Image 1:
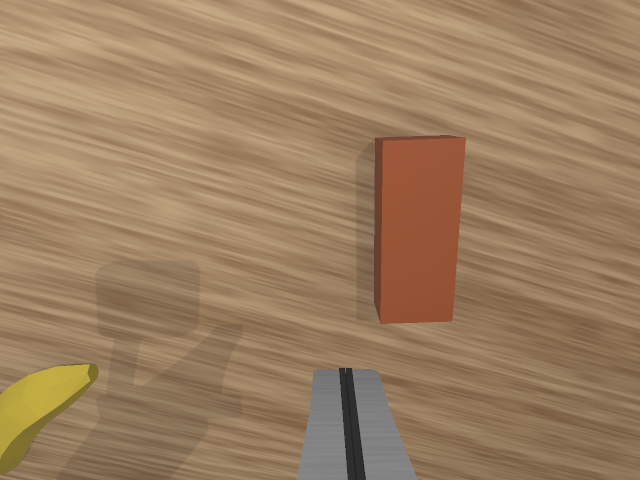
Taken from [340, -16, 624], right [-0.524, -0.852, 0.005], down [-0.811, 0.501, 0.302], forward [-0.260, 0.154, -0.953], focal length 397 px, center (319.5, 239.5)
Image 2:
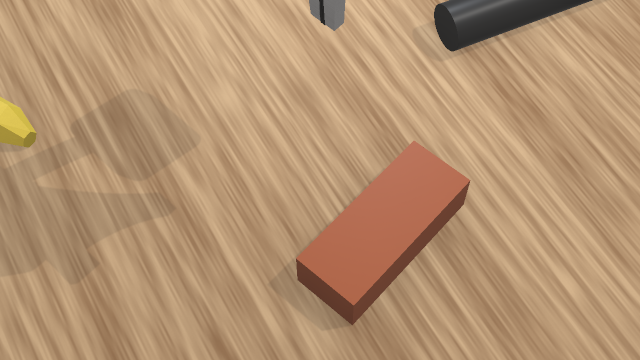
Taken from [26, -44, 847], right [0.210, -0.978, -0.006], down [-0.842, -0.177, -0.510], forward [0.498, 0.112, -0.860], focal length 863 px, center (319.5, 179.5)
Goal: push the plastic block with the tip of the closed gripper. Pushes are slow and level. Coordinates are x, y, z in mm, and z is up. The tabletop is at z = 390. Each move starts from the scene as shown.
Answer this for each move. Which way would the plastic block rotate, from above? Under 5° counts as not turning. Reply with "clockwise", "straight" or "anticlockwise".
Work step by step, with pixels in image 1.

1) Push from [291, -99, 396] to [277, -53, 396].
Center of mass: [413, 230]
Path: [493, 111] to [430, 177]
Looking along the push, its line passes 12 mm right of the center of mass.
Pushing on the right turns it counterclockwise.
Answer: anticlockwise

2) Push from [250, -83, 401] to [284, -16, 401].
Center of mass: [413, 230]
Path: [502, 191] to [369, 203]
Looking along the push, its line passes 17 mm right of the center of mass.
Pushing on the right turns it counterclockwise.
Answer: anticlockwise

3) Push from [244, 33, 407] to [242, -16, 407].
Center of mass: [413, 230]
Path: [333, 302] to [405, 264]
Looking along the push, its line passes 15 mm right of the center of mass.
Pushing on the right turns it counterclockwise.
Answer: anticlockwise

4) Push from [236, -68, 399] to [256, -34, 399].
Center of mass: [413, 230]
Path: [486, 224] to [419, 226]
Looking along the push, its line passes 1 mm right of the center of mass.
That leaves almost no lever to turn it.
Answer: straight

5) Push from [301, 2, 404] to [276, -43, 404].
Center of mass: [413, 230]
Path: [328, 194] to [419, 191]
Looking along the push, its line passes 22 mm left of the center of mass.
Pushing on the left turns it clockwise.
Answer: clockwise
